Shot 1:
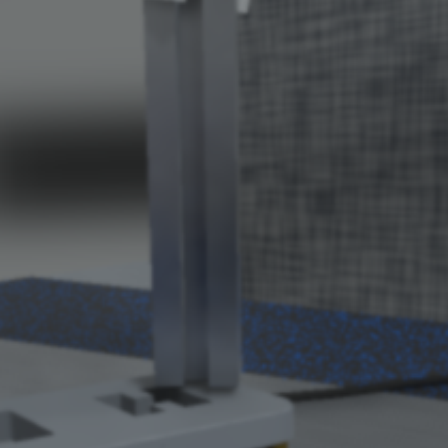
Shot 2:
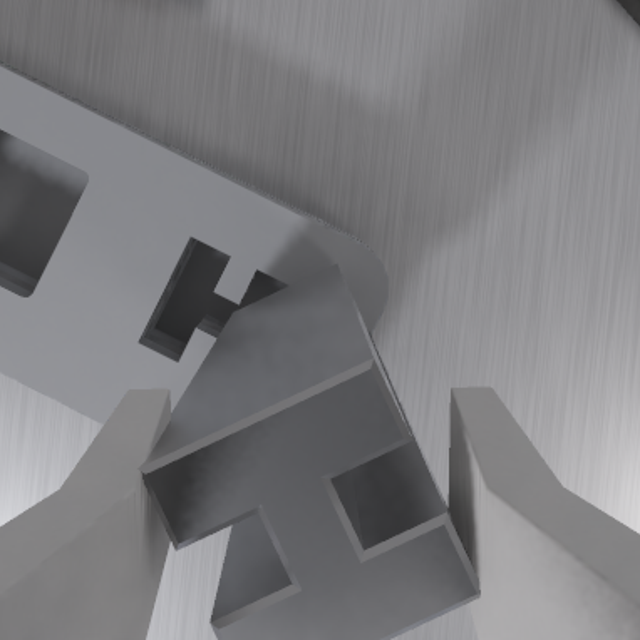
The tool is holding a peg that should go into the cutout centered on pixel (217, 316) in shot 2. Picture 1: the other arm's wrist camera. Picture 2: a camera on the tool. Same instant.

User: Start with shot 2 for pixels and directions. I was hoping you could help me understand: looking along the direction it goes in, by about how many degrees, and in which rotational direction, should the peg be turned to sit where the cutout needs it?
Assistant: 38° counterclockwise
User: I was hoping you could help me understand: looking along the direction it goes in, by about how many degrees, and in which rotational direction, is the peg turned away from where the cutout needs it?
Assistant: 38° clockwise
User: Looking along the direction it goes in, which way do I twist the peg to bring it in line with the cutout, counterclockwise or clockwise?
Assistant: Twist it 38° counterclockwise.
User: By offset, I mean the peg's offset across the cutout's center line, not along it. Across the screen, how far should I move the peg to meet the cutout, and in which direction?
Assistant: 17.0 mm to the left
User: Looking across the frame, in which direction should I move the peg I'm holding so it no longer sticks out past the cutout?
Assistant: To the left.
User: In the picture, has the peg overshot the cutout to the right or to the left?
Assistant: It has overshot to the right.
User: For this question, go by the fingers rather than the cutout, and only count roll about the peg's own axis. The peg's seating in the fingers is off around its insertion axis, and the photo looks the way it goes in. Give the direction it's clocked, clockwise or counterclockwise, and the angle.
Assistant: counterclockwise, 25°
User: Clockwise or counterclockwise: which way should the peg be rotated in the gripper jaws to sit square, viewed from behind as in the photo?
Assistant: Clockwise
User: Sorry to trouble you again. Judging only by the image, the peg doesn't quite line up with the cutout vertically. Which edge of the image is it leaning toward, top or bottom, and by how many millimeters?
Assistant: Bottom, 4.0 mm
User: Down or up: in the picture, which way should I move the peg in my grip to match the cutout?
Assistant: up
